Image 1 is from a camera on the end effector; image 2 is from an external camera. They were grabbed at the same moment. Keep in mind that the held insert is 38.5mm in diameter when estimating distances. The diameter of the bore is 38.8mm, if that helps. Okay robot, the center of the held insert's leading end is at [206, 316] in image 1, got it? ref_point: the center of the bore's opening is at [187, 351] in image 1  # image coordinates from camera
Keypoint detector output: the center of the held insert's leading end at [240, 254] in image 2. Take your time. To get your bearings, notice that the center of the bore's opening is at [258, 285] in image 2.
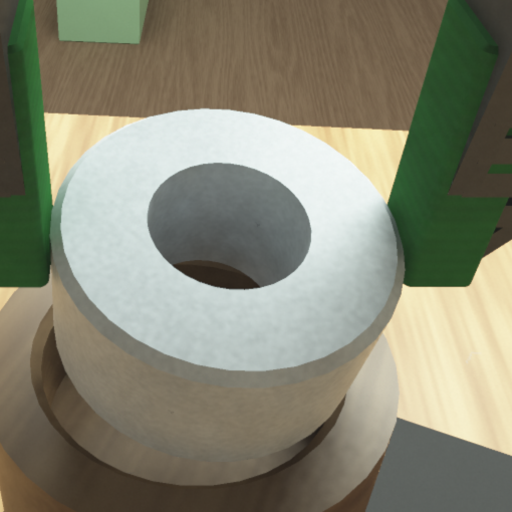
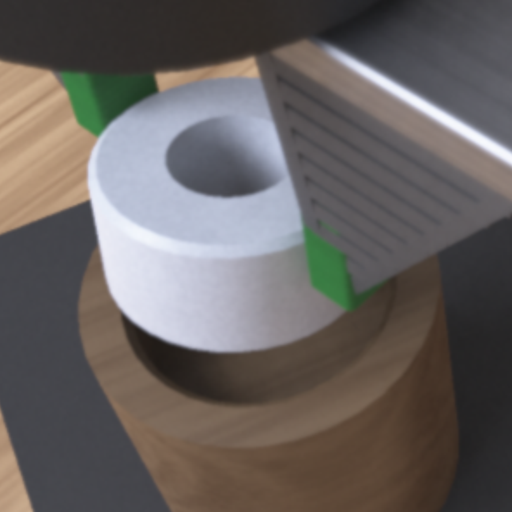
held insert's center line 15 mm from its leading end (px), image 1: [224, 242]
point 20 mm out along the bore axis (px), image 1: [195, 231]
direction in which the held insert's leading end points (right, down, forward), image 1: [-0.07, 0.62, 0.78]
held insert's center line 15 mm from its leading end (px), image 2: [233, 175]
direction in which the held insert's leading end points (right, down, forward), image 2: [-0.04, 0.71, 0.70]
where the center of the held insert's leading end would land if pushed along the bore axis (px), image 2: [248, 278]
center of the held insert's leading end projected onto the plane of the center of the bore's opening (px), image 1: [203, 350]
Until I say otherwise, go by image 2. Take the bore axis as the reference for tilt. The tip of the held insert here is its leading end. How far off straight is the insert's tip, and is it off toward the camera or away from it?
9.7°, toward the camera
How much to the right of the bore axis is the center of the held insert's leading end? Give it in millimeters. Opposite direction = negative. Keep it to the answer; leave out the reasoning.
-1.2
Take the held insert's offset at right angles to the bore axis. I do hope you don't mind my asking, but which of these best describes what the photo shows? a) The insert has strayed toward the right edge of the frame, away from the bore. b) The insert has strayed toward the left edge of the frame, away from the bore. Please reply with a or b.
b
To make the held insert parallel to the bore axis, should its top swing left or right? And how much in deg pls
left, 9.3°
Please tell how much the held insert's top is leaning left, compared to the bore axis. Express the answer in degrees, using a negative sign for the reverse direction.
-9.3
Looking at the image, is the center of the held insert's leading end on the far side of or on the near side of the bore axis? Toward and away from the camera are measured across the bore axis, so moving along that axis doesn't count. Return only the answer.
far side
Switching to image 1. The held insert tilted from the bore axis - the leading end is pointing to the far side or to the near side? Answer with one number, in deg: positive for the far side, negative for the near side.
12.5
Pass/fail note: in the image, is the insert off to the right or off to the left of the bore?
Off to the right
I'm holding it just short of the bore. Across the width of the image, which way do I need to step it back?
To the left.
